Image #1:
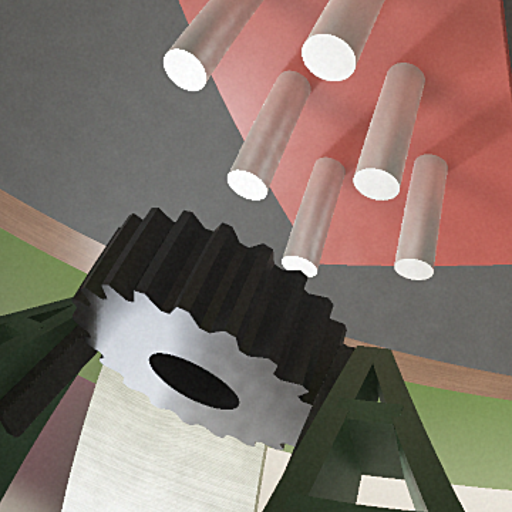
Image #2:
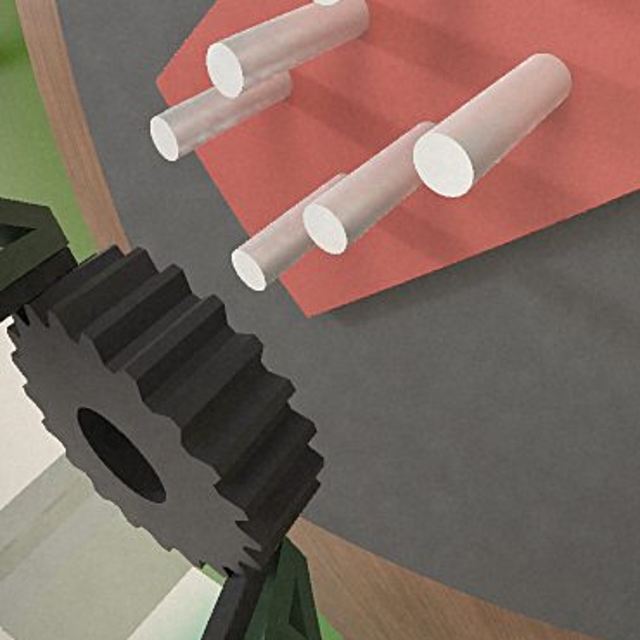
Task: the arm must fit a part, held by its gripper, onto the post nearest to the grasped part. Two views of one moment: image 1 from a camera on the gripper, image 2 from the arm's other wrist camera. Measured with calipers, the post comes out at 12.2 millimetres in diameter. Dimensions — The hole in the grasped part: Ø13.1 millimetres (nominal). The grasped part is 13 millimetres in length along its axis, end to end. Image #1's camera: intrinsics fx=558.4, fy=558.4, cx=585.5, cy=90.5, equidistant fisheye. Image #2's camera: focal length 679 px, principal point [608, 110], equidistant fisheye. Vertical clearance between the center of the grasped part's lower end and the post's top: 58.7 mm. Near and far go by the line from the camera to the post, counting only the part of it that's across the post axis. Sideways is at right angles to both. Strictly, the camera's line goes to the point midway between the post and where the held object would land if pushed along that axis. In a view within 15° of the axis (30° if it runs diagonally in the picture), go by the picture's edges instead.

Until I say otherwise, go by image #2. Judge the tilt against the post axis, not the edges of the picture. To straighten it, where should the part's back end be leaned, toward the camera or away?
It should be leaned away from the camera.

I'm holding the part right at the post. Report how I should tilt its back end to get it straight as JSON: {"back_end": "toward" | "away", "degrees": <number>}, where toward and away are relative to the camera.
{"back_end": "away", "degrees": 9}

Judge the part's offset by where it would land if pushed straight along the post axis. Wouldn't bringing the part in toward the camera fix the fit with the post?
No

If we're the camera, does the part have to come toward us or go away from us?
away from us
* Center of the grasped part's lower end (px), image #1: [225, 307]
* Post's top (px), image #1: [328, 58]
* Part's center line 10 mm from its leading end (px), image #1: [200, 364]
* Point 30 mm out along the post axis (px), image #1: [281, 163]
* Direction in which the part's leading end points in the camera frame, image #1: [-0.06, -0.51, 0.86]
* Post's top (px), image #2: [442, 165]
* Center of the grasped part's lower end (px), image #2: [190, 387]
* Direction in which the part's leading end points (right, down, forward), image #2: [0.21, -0.32, 0.92]
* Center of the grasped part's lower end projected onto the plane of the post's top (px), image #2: [445, 164]
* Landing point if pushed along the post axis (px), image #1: [328, 55]

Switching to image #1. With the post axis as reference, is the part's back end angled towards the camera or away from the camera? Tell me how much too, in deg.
7 degrees towards

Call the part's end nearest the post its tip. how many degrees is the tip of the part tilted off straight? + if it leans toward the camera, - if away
-7°
